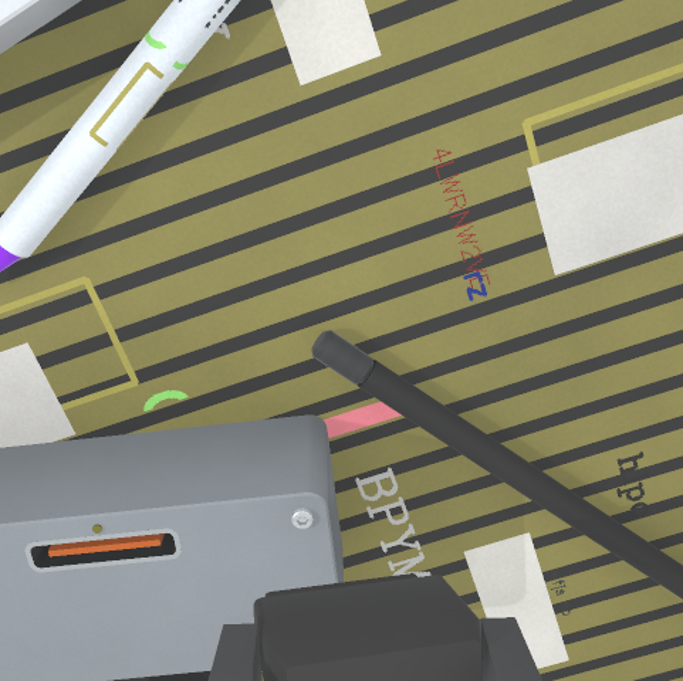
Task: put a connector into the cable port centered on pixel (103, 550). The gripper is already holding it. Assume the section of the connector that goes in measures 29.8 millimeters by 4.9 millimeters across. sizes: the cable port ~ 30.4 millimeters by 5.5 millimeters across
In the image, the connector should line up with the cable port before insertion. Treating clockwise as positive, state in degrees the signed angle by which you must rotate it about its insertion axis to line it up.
-5.2°
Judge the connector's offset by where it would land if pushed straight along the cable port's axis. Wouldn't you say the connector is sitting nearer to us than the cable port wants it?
Yes
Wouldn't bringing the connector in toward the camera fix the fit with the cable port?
No
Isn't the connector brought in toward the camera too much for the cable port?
Yes
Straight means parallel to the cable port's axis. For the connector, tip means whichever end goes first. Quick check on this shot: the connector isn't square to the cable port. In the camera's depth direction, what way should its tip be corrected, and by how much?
Toward the camera, 17.4°
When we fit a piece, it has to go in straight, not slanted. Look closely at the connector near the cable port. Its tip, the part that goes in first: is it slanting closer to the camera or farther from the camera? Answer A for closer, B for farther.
B
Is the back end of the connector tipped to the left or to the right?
right
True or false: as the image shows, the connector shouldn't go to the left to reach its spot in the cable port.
False
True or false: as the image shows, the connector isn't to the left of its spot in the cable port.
True
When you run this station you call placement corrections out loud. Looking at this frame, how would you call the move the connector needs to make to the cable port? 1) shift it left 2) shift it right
1
